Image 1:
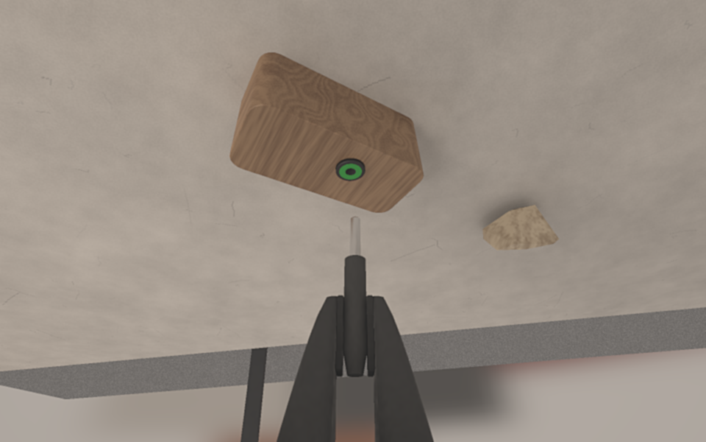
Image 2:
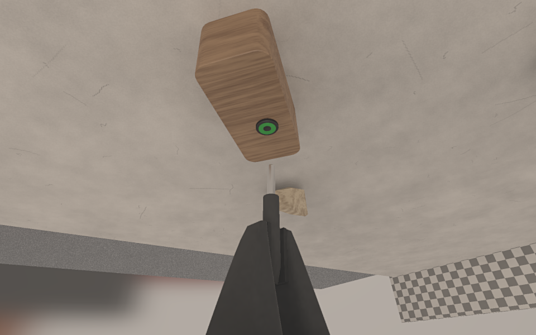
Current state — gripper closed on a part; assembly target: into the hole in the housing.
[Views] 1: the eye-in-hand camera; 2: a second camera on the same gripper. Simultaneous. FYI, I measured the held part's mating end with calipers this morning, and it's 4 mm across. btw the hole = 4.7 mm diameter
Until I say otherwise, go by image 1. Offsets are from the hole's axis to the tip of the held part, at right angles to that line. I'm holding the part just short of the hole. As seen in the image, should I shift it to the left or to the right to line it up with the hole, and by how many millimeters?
To the left, 1.0 mm

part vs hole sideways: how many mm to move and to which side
1.0 mm, left

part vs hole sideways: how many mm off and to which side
1.0 mm, right

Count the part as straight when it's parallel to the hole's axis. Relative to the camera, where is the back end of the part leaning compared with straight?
Away from the camera

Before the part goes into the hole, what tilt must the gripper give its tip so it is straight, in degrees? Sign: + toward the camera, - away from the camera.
-2°

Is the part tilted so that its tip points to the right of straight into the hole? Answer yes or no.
yes

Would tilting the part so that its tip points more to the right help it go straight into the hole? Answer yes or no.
no

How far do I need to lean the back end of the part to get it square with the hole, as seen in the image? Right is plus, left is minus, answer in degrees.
2°
